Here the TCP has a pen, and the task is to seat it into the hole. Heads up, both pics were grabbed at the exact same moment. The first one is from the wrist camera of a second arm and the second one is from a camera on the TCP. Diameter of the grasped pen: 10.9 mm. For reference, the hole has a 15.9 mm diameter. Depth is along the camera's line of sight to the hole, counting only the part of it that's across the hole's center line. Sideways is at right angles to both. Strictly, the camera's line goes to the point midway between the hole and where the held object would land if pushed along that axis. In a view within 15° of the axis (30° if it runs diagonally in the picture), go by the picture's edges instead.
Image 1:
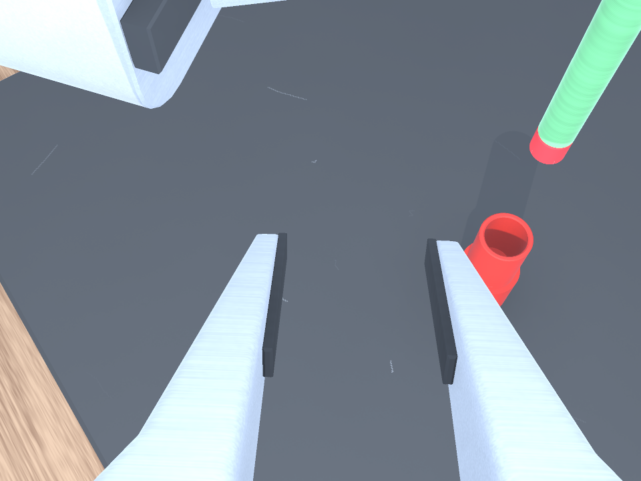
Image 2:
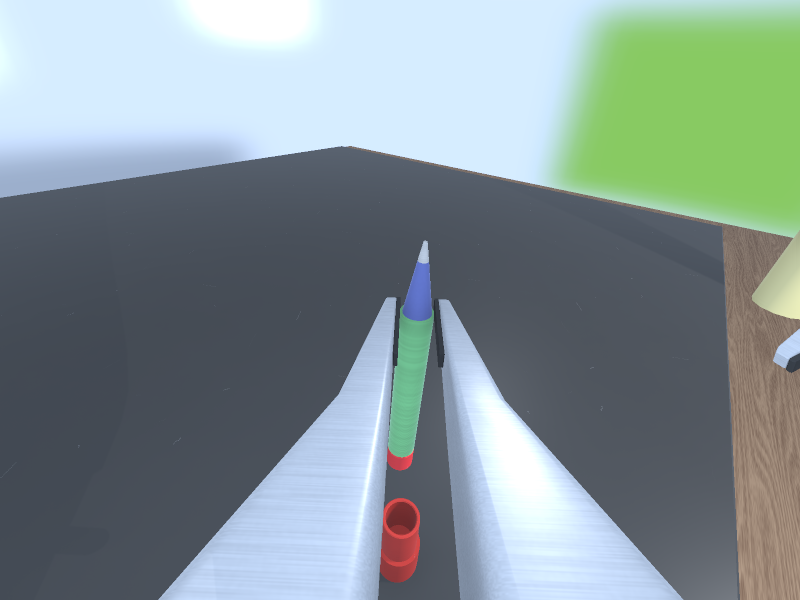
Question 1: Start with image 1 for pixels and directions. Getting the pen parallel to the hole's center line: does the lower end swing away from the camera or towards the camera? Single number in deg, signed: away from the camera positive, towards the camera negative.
-1
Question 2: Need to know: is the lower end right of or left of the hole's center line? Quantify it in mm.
1.7 mm left
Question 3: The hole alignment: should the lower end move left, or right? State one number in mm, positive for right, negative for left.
1.7
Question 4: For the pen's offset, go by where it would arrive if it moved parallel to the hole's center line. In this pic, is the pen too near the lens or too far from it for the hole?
Too far
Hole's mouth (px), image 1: (506, 236)
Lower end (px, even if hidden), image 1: (546, 150)
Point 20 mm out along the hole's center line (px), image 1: (520, 210)
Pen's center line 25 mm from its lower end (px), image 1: (573, 101)
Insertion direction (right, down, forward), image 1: [-0.01, 0.44, 0.90]
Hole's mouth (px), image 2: (401, 517)
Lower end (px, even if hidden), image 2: (399, 459)
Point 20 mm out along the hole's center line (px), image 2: (403, 496)
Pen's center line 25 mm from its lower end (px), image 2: (403, 421)
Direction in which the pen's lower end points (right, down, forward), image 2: [-0.07, 0.84, 0.54]
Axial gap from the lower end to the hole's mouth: 51.6 mm
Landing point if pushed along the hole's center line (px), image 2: (394, 518)
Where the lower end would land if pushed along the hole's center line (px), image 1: (505, 227)
